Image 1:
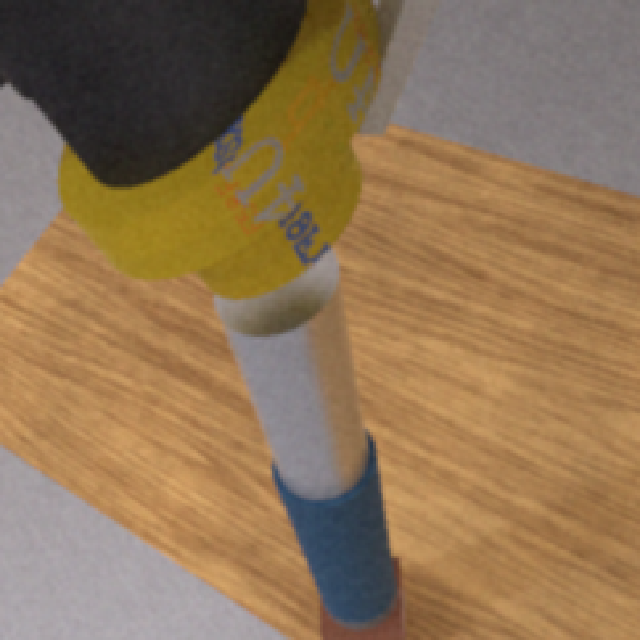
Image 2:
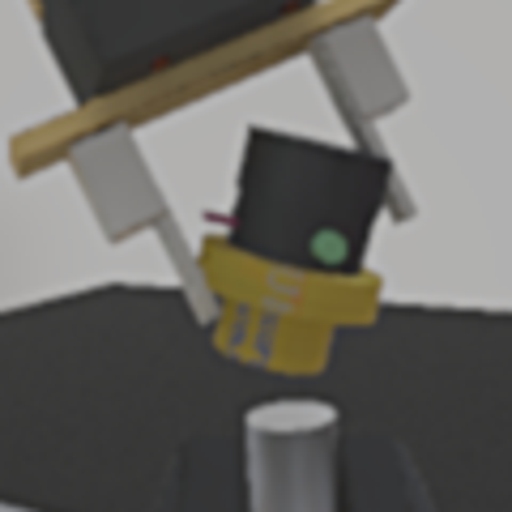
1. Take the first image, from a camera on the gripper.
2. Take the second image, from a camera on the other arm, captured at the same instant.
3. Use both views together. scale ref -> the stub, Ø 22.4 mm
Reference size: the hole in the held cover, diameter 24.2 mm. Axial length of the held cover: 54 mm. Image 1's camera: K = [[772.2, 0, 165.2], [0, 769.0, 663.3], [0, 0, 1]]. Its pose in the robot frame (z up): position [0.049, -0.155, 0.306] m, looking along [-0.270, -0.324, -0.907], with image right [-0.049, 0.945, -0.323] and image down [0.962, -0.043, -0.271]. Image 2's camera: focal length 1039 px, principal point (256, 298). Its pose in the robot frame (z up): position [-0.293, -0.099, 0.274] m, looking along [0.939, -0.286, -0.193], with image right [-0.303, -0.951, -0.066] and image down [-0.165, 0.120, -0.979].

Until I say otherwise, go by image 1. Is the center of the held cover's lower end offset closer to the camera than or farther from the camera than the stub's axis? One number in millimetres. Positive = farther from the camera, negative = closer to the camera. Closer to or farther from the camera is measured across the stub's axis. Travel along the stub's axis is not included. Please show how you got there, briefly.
Image 1: lower end at (277, 223), stub at (274, 282)
Image 2: lower end at (269, 354), stub at (290, 416)
Let g be the gap along the axis, d the offset away from image 1's camera, and s the offset to the right in image 1
s ≈ 2.8 mm
In image 1 it looks 7.9 mm out along the axis: 0.69 g + 0.73 d - 0.01 s = 7.9
In image 2 it looks 15.5 mm out along the axis: 0.95 g - 0.26 d - 0.15 s = 15.5
Solving: g = 15.7 mm, d = -4.0 mm
Answer: -4.0

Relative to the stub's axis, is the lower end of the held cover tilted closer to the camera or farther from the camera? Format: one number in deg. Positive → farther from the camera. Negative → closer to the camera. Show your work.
If it were straight, the held cover would be seen about 47° from end-on
It's seen about 56° from end-on
Its tail end leans 56 - 47 = 9° farther from the camera, so its lower end points closer to the camera
Answer: -9

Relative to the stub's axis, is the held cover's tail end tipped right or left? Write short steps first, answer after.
Lower end at (277, 223)
30 mm back along its center line: (169, 45)
If it were straight, that would be at (230, 30)
The difference has a component of 64.6 px left
At about 8.4 px/mm, that's 64.6 / 8.4 = 7.7 mm
Its tail end leans asin(7.7 / 30) = 15° that way, so its lower end points right
Answer: left
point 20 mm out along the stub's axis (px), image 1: (249, 190)
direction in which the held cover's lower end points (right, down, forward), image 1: [0.57, 0.33, 0.75]
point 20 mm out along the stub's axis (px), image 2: (285, 338)
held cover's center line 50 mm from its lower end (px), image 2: (317, 159)
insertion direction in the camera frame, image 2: [0.07, 0.98, 0.19]
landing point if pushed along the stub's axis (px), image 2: (273, 414)
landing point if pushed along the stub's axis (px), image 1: (294, 294)
